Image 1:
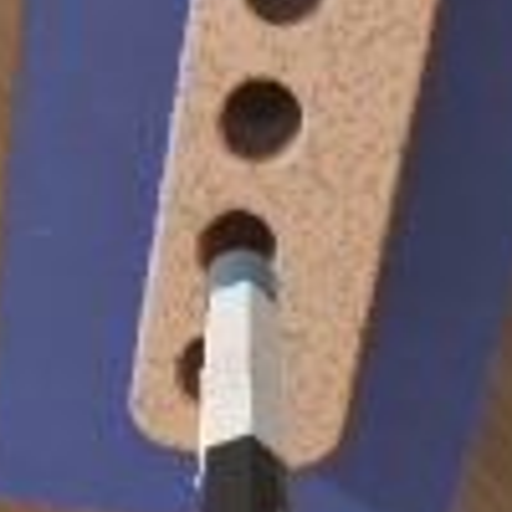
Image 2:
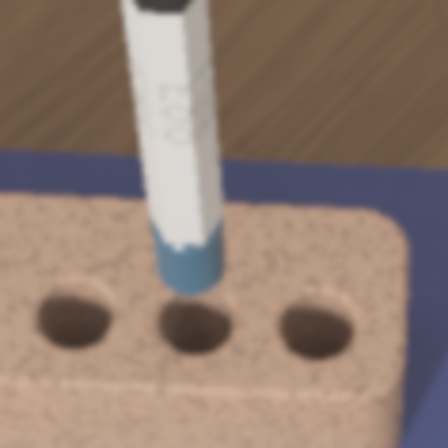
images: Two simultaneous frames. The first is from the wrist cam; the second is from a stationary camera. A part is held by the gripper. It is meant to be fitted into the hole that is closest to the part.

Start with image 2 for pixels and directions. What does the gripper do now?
It's lined up and straight, so push it straight in.
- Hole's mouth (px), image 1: (238, 252)
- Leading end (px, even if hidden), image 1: (241, 283)
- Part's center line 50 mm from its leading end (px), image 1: (241, 433)
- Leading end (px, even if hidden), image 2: (192, 268)
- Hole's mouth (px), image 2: (196, 318)
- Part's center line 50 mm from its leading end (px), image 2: (168, 43)
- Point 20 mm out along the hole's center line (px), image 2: (188, 242)
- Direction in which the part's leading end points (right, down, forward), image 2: [-0.01, 0.30, 0.95]
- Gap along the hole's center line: 12.8 mm
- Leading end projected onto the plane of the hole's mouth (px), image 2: (197, 315)
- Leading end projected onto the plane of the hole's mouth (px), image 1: (241, 253)
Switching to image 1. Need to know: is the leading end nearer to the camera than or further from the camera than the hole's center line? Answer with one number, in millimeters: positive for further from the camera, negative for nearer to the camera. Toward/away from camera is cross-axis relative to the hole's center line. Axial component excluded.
+0.2
